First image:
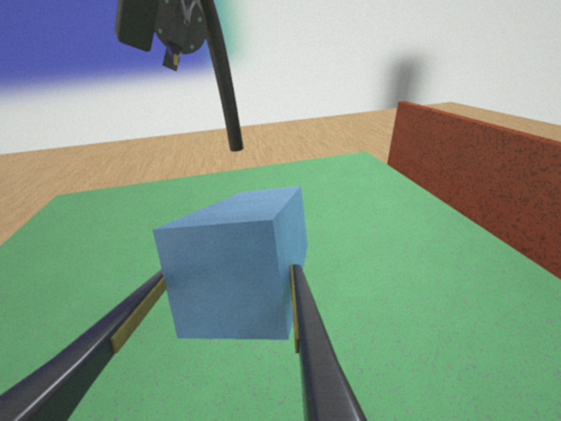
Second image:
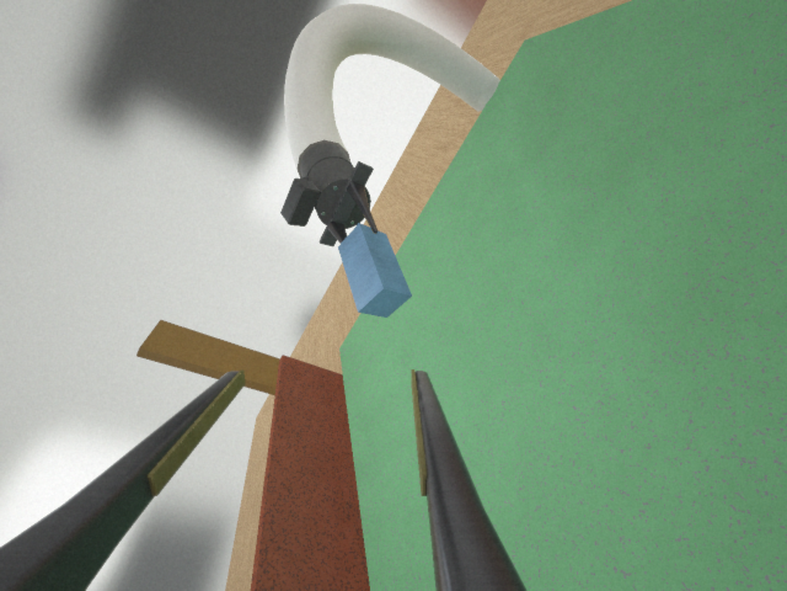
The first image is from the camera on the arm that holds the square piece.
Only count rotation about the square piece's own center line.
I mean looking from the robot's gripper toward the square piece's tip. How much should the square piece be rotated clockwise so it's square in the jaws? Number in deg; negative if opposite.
7
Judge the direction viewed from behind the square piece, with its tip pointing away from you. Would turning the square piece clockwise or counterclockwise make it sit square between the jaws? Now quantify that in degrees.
7° clockwise
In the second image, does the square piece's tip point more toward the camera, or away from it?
Toward
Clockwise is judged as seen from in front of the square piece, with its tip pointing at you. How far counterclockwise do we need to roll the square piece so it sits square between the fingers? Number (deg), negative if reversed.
7
